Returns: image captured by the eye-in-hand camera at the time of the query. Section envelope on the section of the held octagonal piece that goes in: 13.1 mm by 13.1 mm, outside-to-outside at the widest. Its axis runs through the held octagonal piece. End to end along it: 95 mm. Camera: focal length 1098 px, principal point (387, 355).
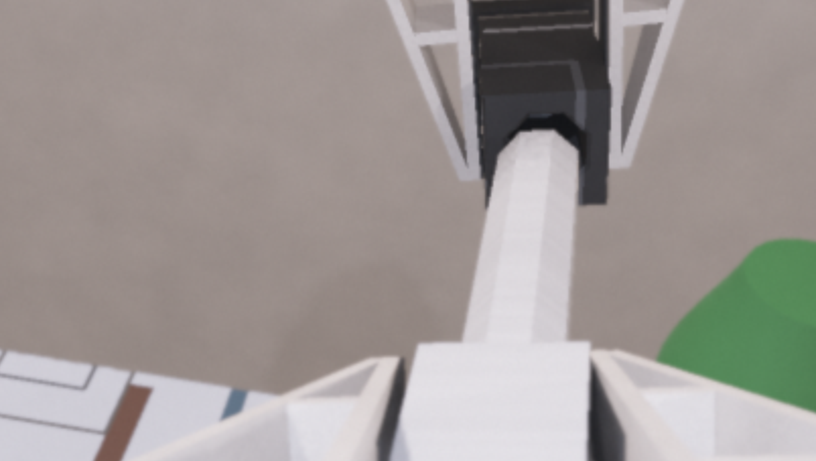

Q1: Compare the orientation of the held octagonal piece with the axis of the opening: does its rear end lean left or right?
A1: left
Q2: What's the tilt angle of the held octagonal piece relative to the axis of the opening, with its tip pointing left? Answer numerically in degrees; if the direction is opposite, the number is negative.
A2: -7
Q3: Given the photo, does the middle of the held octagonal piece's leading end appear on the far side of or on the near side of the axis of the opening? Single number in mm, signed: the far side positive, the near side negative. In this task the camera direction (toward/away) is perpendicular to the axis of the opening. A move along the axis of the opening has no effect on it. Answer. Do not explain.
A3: -0.7
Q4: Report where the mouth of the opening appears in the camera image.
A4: (546, 152)
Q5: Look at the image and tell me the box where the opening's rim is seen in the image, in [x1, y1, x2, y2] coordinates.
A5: [506, 115, 587, 189]
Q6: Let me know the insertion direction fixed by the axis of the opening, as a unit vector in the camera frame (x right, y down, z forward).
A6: [0.05, -0.58, 0.81]
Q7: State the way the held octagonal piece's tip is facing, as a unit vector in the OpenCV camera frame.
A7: [0.17, -0.59, 0.79]
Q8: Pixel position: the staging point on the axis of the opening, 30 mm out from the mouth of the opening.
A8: (560, 237)
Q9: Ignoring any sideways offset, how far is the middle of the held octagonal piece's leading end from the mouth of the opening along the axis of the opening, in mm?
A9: 5.6 mm
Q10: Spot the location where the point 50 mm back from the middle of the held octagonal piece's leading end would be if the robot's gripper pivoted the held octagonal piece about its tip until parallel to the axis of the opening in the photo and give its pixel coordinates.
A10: (562, 329)
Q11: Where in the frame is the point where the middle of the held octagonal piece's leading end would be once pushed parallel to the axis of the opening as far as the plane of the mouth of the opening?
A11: (537, 150)
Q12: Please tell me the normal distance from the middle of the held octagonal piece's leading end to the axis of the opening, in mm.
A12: 1.7 mm
